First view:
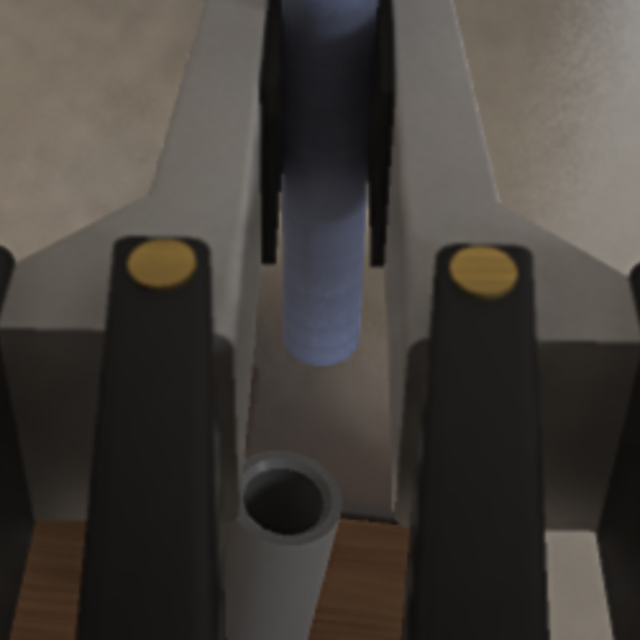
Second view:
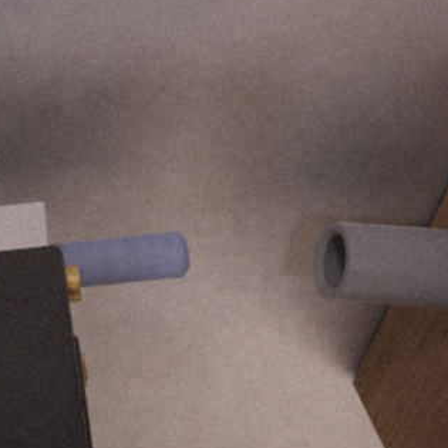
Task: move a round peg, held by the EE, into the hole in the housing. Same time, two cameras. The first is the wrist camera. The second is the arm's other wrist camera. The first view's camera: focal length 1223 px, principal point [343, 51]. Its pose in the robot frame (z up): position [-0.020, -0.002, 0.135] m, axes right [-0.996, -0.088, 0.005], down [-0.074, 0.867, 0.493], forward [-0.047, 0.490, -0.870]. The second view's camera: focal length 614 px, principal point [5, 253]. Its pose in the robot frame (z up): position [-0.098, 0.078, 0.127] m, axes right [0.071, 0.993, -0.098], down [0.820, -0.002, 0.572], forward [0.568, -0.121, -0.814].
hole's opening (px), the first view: [284, 495]
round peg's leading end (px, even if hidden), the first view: [321, 342]
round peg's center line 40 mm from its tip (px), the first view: [328, 67]
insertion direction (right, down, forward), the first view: [-0.18, 0.86, 0.48]
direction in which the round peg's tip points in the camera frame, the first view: [-0.03, 0.82, 0.57]
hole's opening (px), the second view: [330, 260]
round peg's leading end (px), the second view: [185, 253]
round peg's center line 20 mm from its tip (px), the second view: [83, 264]
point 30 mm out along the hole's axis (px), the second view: [174, 249]
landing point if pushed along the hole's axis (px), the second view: [332, 264]
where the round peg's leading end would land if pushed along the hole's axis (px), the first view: [284, 502]

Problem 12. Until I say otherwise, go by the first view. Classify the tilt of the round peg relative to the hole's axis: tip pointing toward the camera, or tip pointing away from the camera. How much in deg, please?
away, 6.6 degrees

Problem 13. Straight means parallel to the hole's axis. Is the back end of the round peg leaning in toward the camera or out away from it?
toward

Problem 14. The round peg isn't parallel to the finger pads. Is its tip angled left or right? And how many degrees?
0.0 degrees

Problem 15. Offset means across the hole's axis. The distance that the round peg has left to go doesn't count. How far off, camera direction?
1.1 mm too close to the camera.

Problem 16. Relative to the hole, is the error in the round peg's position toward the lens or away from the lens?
Toward the lens

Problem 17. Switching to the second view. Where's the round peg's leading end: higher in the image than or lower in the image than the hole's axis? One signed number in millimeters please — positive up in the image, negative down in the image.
-0.6

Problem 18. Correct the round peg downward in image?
No
